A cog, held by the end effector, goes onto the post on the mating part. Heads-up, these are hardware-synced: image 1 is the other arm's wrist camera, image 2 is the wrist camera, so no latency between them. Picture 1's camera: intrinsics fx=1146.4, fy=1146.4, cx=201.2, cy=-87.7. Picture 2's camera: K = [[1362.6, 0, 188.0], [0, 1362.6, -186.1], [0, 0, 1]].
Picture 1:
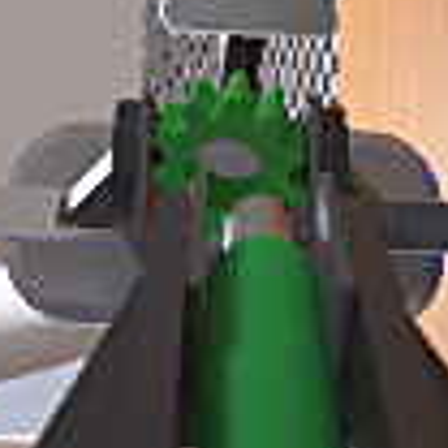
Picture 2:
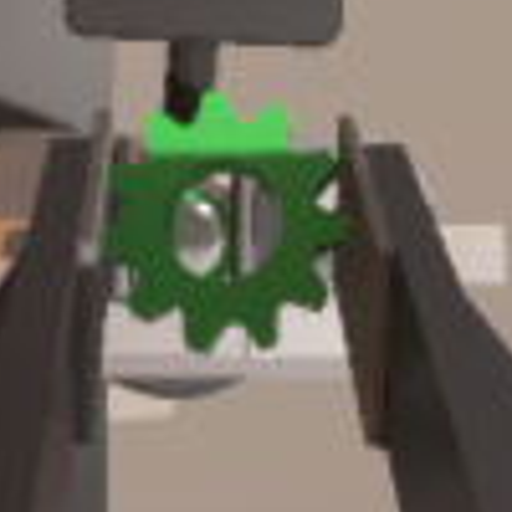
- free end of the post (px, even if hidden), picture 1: (257, 223)
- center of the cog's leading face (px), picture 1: (225, 176)
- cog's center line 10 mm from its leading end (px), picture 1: (232, 148)
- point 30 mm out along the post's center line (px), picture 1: (253, 143)
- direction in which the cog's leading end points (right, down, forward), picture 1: [-0.12, 0.23, -0.96]
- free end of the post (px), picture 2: (184, 238)
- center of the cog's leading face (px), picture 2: (228, 230)
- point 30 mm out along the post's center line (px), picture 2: (188, 223)
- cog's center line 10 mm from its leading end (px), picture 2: (222, 218)
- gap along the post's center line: 16 mm
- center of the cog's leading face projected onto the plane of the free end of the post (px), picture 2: (222, 237)
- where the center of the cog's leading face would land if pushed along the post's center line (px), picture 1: (225, 221)
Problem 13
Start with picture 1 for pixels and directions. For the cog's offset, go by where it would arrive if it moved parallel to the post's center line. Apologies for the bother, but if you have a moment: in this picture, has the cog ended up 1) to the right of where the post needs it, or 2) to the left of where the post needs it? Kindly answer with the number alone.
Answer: 2
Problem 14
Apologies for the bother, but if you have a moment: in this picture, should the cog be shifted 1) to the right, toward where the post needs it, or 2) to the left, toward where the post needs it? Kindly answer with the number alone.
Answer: 1
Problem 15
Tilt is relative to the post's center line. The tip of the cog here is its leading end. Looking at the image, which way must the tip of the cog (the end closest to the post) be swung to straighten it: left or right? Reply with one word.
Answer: right
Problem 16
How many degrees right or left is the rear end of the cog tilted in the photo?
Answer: 6° right.
